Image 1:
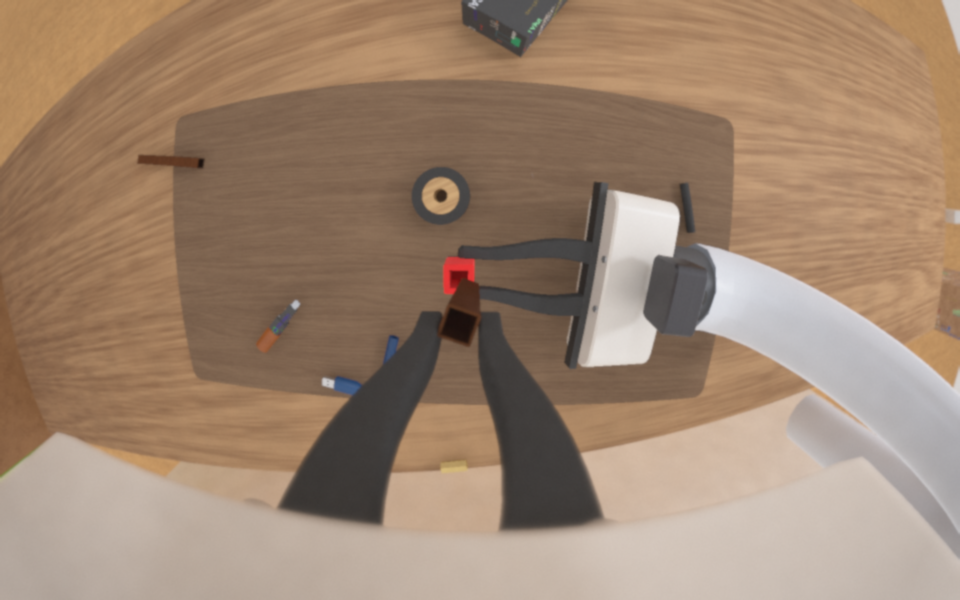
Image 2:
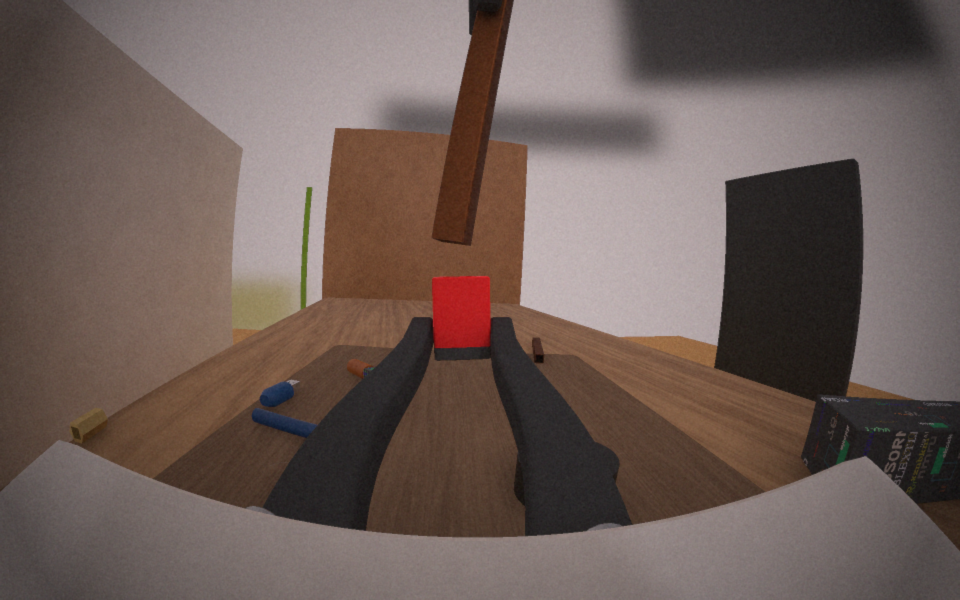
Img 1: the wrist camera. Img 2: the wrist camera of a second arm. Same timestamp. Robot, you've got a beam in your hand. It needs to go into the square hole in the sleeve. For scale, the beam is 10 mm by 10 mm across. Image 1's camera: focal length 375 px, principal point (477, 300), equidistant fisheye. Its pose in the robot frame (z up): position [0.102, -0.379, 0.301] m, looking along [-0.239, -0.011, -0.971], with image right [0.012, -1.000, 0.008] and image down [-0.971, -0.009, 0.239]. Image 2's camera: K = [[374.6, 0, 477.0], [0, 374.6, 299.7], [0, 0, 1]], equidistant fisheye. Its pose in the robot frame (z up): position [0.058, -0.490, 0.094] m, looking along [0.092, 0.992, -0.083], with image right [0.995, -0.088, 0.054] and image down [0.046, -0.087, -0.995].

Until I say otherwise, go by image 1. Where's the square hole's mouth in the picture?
(458, 279)

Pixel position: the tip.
(467, 289)

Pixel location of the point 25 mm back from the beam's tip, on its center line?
(466, 294)

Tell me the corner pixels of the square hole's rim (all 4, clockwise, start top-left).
(449, 270), (468, 270), (468, 288), (449, 288)

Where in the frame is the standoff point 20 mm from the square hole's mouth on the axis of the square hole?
(456, 289)

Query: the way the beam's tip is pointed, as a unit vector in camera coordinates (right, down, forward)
[0.00, -0.13, 0.99]

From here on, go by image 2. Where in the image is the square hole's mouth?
(459, 276)

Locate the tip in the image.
(451, 242)

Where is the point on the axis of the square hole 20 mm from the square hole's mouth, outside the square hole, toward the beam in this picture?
(458, 214)

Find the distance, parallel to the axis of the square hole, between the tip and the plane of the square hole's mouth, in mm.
10.6 mm

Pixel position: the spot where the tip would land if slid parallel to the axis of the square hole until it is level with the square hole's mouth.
(452, 277)

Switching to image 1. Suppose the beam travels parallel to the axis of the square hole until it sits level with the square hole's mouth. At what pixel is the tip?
(468, 283)

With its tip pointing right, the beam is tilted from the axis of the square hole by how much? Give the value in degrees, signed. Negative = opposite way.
+1

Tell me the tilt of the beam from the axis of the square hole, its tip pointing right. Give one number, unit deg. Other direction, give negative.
+1

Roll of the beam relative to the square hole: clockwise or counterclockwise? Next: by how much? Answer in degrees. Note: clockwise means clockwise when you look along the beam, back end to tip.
Clockwise, 19 deg

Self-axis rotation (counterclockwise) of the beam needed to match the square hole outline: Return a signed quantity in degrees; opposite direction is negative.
+19

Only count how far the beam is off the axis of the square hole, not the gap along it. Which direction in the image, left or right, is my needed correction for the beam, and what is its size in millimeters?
Left, 5.7 mm

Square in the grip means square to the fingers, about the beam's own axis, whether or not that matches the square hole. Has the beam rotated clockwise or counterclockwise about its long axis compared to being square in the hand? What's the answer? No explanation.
Clockwise

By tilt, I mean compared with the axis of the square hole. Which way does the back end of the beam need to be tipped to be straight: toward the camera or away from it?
The back end needs to be tipped away from the camera.

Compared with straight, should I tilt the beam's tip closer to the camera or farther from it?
Closer to the camera.

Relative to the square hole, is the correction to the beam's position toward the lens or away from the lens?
Toward the lens

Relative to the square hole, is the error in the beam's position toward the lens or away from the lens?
Away from the lens
